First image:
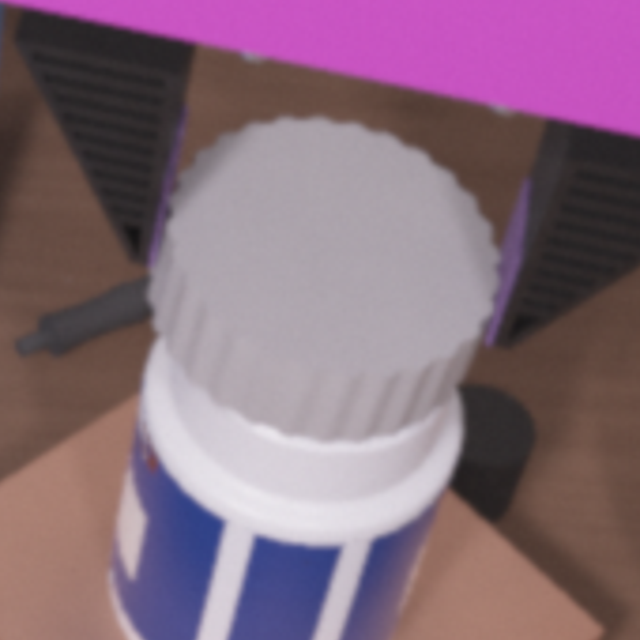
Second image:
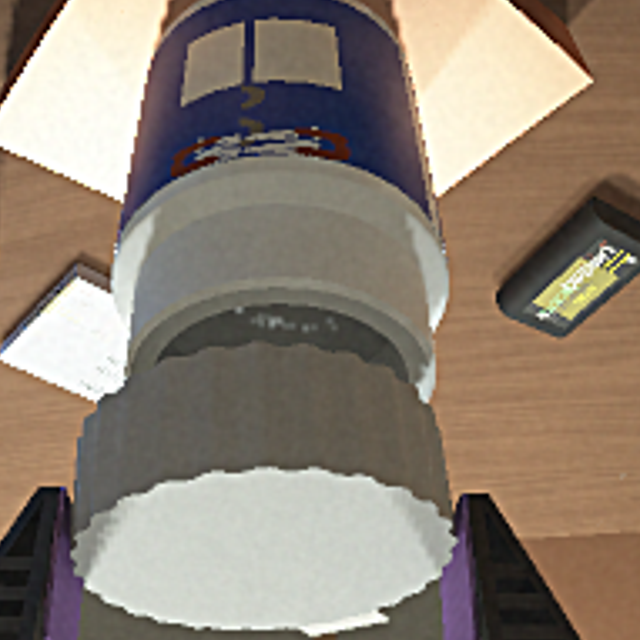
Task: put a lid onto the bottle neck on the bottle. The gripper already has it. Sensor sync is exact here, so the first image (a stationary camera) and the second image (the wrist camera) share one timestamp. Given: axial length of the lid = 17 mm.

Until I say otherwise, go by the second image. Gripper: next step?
Swing the lid's tail end 3° left, pivoting on its leading end. Move the lid 2.9 mm right and 3.4 mm towards the camera. Then push it straight on.
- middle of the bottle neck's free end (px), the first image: [320, 334]
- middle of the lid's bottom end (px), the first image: [309, 310]
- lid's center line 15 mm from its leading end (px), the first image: [330, 250]
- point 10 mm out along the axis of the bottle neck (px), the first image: [331, 296]
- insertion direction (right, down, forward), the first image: [-0.01, 0.68, 0.73]
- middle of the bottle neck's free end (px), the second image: [280, 388]
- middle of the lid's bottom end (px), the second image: [259, 455]
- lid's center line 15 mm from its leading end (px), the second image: [263, 550]
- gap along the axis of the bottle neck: 9.4 mm
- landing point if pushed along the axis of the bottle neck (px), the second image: [260, 401]
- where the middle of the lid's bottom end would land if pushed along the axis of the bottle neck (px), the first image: [299, 346]
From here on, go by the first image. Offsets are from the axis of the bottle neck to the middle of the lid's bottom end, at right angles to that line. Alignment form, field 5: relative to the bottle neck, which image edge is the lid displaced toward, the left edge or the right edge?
Left edge
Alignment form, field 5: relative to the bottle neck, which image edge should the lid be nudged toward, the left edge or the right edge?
Right edge
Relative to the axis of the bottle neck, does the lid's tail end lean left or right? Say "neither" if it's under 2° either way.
right
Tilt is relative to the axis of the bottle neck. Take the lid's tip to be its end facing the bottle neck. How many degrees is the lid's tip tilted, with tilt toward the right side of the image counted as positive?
-3°
